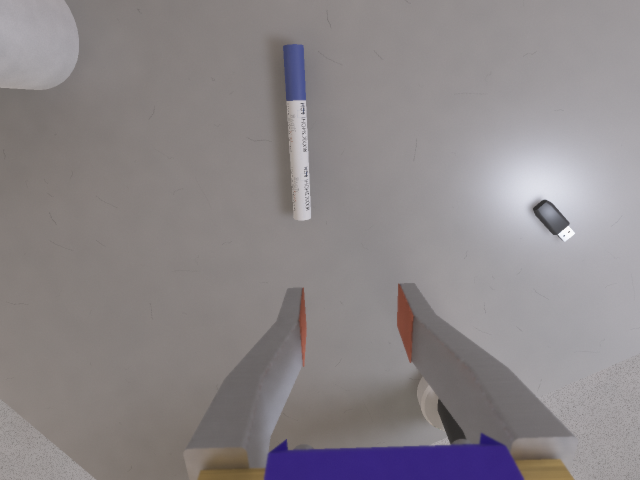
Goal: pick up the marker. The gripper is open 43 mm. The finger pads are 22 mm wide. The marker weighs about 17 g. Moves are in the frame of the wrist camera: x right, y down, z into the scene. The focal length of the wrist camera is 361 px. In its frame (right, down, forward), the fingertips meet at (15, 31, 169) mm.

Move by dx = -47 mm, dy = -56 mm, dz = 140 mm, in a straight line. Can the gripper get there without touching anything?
Yes.

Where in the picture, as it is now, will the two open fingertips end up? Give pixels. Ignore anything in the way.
(257, 212) and (307, 210)

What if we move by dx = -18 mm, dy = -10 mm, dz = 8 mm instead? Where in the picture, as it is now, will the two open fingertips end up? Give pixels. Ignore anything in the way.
(268, 284) and (356, 281)

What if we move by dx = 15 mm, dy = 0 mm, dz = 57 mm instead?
(332, 291) and (401, 288)
